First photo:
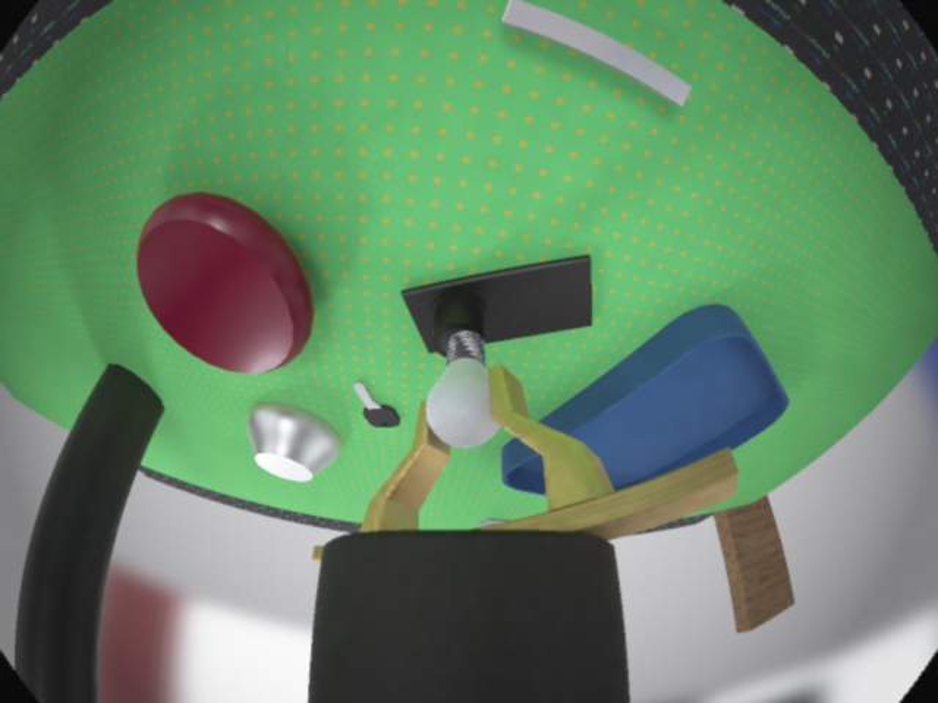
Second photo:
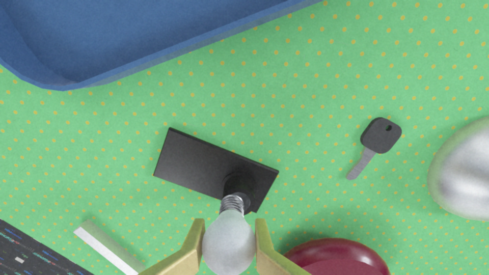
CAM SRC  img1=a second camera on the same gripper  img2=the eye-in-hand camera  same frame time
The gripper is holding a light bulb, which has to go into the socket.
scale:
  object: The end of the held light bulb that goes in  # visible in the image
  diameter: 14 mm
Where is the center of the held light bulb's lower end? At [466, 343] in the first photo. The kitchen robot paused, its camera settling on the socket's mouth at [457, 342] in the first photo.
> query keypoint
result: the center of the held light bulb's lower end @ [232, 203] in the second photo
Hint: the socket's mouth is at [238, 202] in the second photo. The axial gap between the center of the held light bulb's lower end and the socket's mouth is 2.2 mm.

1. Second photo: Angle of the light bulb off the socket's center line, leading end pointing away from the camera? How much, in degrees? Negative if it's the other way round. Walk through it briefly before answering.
Leading end at [232, 203]
30 mm back along its center line: [229, 245]
If it were straight, that would be at [228, 245]
The difference has a component of 0.1 px further from the camera
At about 1.68 px/mm, that's 0.1 / 1.68 = 0.1 mm
Its tail end leans asin(0.1 / 30) = 0° that way
Final answer: 0
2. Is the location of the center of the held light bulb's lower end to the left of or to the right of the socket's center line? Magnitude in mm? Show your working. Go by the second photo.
Leading end at [232, 203], socket at [238, 202]
Gap along the axis ≈ 2.2 mm
Pushed straight in, it lands at [232, 201]
Its miss has a component of 6.1 px to the left
Scale that way ≈ 1.65 px/mm
Offset = 6.1 / 1.65 = 3.7 mm
Final answer: Left, 3.7 mm
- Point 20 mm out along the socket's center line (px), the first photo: [456, 383]
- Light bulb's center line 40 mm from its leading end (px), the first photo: [464, 437]
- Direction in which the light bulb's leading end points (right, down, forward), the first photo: [0.01, -0.72, 0.69]
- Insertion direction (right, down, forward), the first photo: [0.00, -0.72, 0.69]
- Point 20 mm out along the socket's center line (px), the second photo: [237, 226]
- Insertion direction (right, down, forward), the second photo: [0.00, -0.33, 0.94]
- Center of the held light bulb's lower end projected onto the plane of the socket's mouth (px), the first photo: [466, 339]
